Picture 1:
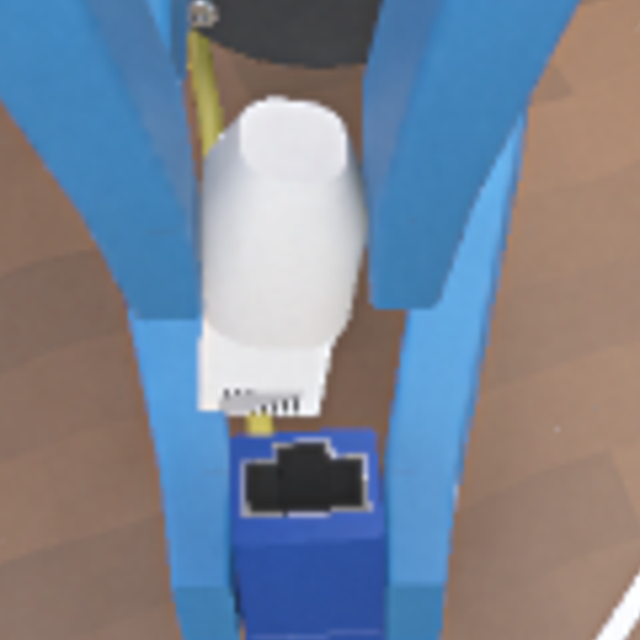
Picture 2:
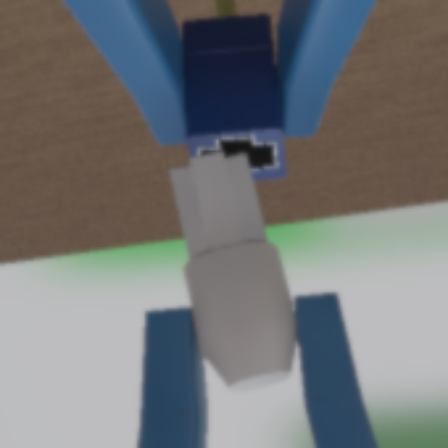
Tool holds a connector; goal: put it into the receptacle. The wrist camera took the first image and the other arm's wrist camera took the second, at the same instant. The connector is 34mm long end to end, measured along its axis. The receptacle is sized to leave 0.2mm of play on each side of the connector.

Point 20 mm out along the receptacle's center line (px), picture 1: x=295, y=344
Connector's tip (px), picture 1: x=258, y=388
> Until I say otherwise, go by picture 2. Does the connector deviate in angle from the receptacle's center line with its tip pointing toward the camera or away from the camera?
Toward
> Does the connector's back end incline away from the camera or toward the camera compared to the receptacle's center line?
Away
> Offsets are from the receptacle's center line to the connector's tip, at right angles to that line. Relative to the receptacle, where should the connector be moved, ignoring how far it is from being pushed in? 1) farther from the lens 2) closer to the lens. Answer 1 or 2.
1
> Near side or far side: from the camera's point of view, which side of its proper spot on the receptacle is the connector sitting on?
Near side
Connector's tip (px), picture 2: x=209, y=170
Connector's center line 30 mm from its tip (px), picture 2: x=254, y=357
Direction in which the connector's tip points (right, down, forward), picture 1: [-0.21, 0.47, 0.86]
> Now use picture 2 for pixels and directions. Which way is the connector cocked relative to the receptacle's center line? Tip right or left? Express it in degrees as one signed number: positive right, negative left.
-9
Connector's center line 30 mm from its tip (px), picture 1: x=289, y=173
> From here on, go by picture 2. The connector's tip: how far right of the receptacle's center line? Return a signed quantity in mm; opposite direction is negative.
-4.6
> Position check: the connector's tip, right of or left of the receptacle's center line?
Left
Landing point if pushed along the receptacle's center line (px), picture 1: x=262, y=432
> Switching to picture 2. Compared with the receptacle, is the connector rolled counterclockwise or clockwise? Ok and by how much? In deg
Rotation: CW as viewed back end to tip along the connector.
Clockwise, 1°
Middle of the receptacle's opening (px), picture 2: x=238, y=158
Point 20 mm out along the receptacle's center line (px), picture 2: x=246, y=267
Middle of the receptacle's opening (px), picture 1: x=305, y=485
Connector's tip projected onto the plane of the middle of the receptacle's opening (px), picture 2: x=207, y=134
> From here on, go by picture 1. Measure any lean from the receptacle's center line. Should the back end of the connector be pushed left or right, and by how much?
Left, 9°
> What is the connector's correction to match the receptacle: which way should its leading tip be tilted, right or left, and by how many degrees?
Right, 9 degrees
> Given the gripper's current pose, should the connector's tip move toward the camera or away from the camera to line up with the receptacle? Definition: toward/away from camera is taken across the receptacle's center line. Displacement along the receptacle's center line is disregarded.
Toward
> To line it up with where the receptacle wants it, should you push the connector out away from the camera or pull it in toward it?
Pull in
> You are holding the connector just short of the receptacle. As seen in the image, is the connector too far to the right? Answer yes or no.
No
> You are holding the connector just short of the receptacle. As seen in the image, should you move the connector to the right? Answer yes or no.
Yes
